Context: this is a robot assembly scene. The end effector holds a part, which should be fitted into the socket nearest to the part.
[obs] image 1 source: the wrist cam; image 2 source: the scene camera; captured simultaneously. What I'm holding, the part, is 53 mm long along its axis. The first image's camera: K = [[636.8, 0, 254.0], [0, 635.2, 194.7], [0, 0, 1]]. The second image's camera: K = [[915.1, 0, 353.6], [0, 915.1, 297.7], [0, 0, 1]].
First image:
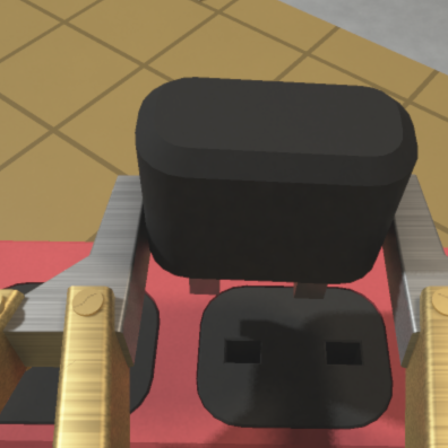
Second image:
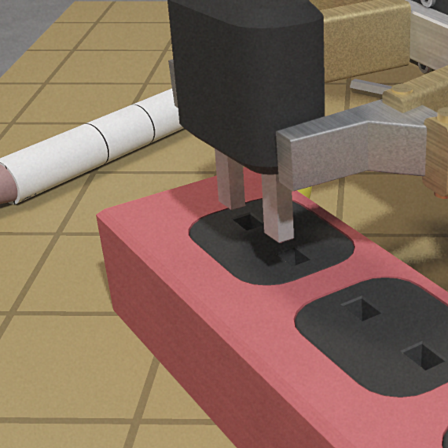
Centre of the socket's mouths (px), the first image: x=293, y=351
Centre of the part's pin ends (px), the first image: x=256, y=289
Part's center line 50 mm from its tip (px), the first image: x=277, y=129
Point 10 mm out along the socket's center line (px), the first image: x=296, y=330
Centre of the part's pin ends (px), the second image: x=254, y=220
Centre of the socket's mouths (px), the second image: x=270, y=237
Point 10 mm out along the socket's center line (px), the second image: x=268, y=203
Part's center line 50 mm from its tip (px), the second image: x=242, y=5
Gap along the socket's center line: 11.5 mm
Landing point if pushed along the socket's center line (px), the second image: x=257, y=261
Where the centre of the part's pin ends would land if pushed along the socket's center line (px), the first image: x=255, y=315

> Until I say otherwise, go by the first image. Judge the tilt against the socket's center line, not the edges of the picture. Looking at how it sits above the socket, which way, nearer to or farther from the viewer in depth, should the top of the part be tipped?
Away from the viewer

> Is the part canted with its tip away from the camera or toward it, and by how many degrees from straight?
Tip away from the camera, 2°

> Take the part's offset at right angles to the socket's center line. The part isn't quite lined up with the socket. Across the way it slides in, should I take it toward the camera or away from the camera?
toward

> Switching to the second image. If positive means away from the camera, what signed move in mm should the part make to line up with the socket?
+11.5 mm

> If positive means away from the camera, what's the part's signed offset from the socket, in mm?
-11.5 mm
